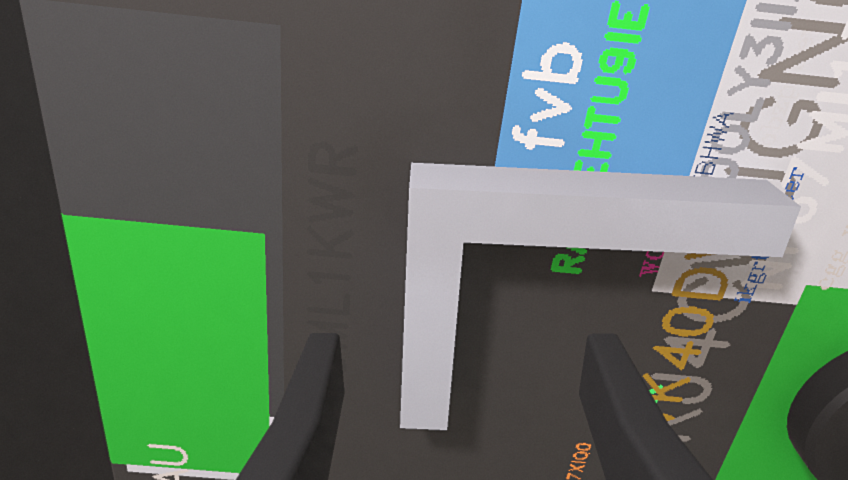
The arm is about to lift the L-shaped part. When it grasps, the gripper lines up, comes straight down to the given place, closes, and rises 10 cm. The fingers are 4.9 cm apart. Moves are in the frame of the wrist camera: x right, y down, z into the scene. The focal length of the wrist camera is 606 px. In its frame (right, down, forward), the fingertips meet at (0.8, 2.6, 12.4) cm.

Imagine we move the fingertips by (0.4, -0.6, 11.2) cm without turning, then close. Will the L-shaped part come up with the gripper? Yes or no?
No

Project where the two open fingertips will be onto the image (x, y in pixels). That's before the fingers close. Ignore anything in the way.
(390, 290) and (516, 290)

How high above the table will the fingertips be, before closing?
3.3 cm

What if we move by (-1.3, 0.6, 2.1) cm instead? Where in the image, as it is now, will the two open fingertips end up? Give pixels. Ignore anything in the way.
(301, 372) and (506, 373)

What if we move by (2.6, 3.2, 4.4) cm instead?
(458, 449) and (636, 450)
